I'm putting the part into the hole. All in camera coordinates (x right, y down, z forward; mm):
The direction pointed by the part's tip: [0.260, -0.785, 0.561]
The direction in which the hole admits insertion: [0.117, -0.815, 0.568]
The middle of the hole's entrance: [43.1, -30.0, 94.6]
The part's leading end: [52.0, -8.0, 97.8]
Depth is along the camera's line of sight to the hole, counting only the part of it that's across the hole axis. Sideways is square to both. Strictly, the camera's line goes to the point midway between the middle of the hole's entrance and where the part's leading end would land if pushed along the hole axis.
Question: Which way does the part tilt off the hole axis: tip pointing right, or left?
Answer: Right
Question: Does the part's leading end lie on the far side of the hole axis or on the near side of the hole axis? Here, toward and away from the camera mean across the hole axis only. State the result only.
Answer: Far side
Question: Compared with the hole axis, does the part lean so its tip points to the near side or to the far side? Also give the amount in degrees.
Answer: 5° to the far side
